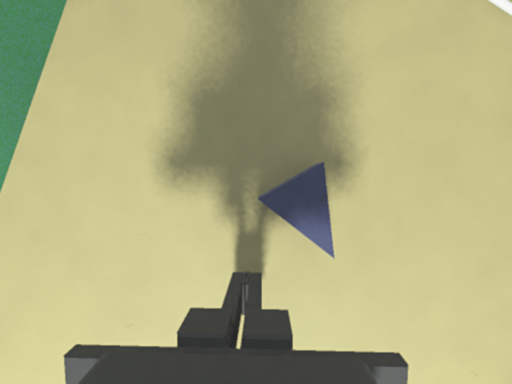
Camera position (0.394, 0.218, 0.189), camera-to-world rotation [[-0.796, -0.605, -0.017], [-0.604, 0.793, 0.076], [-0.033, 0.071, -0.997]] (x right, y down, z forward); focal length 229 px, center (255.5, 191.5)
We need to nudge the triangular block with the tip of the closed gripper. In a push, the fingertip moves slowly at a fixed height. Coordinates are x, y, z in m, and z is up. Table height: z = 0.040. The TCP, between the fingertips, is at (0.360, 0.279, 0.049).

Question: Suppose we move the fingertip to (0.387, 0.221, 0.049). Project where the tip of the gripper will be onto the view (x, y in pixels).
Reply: (269, 186)

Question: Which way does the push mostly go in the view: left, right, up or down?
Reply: up

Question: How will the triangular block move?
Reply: It slides, and turns clockwise by about 40° (seen from above).

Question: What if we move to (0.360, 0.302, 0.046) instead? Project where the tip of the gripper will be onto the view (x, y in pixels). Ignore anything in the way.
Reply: (226, 310)

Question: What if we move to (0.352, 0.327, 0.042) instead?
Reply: (214, 341)
